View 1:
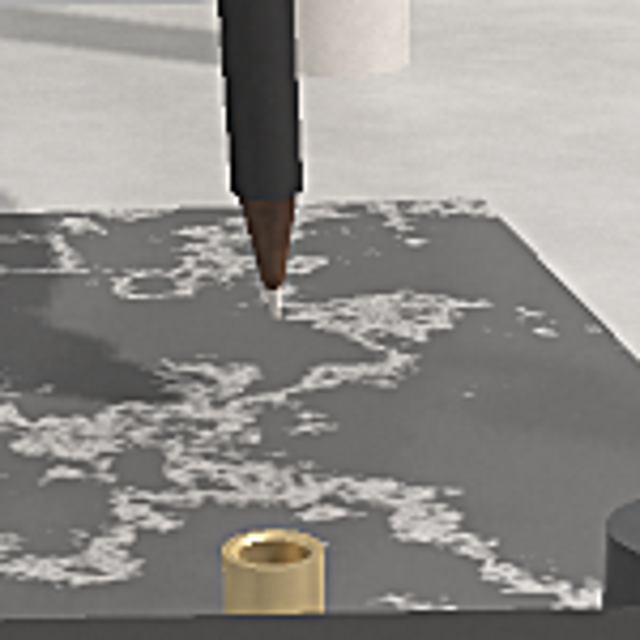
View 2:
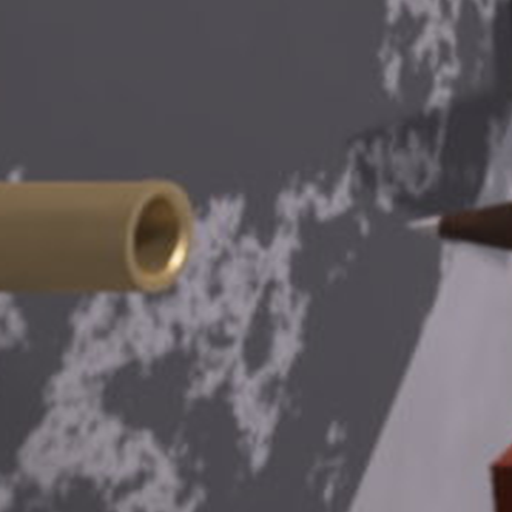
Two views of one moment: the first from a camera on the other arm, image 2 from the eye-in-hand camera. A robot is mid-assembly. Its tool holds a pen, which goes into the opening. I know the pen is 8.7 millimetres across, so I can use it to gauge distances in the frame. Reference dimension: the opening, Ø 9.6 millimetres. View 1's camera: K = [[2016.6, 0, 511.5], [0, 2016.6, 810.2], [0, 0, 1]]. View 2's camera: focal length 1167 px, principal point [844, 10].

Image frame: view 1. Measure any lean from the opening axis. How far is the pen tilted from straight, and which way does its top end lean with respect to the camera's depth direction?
3 degrees, top end toward the camera
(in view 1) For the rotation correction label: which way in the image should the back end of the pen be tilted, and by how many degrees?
Right, 2°
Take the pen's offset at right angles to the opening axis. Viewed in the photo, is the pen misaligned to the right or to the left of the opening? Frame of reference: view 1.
Right
